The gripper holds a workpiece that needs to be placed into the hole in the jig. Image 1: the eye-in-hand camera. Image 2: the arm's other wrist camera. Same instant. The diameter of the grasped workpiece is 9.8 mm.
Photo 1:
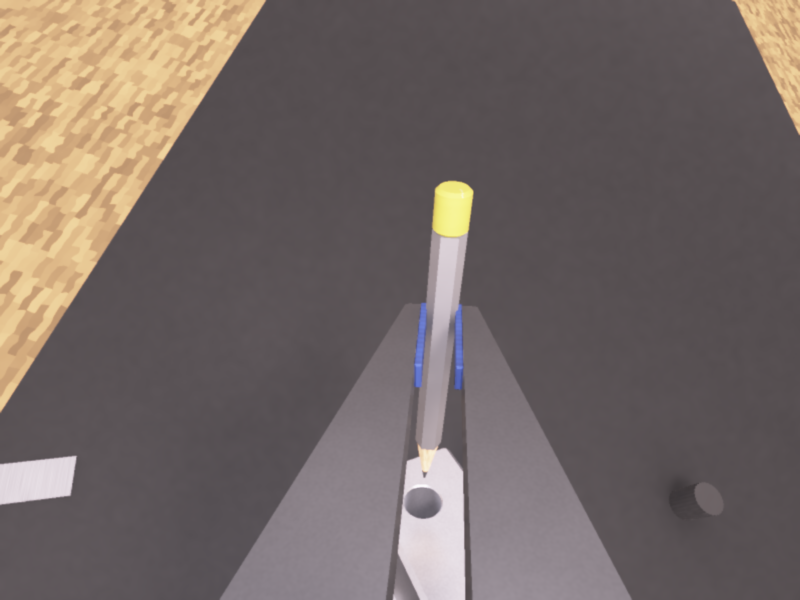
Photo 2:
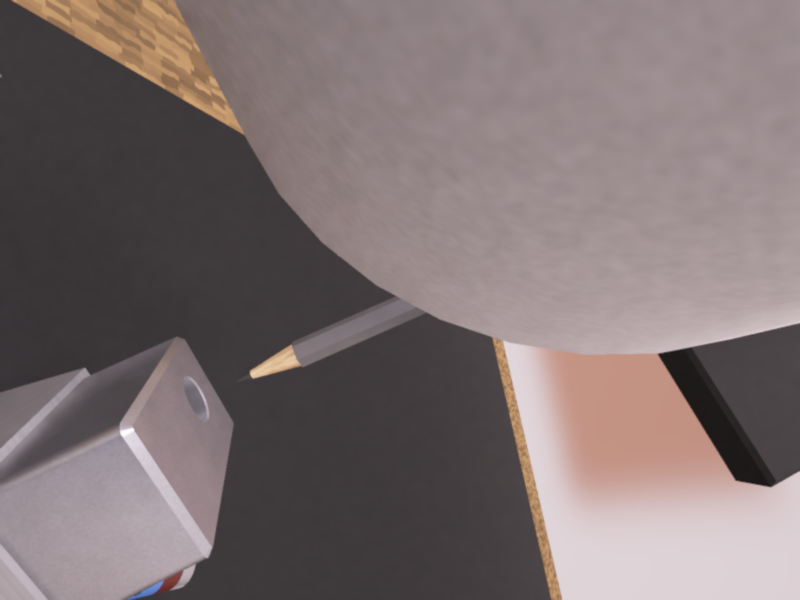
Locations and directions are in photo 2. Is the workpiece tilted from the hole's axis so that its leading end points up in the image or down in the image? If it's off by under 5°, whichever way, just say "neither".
neither

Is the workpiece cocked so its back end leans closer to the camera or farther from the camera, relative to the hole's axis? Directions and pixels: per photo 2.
Closer

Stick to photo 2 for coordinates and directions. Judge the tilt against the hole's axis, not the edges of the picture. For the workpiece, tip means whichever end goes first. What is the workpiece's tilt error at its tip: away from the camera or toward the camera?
The tip is off by 7° away from the camera.
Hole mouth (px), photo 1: [422, 501]
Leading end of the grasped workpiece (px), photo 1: [424, 477]
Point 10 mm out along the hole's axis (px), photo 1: [423, 485]
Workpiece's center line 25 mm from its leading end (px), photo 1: [428, 438]
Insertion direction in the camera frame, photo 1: [0.01, 0.87, 0.48]
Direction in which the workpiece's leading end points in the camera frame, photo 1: [-0.02, 0.81, 0.59]
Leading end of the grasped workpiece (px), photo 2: [236, 381]
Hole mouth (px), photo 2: [196, 398]
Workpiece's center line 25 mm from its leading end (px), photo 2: [301, 352]
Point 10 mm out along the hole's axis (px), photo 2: [223, 386]
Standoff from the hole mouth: 14.8 mm
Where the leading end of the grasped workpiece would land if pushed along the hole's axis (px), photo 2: [197, 399]
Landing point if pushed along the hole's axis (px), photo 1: [423, 501]

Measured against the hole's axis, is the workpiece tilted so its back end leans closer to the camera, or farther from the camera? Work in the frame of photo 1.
Closer

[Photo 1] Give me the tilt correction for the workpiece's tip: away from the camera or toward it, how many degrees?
Toward the camera, 7°
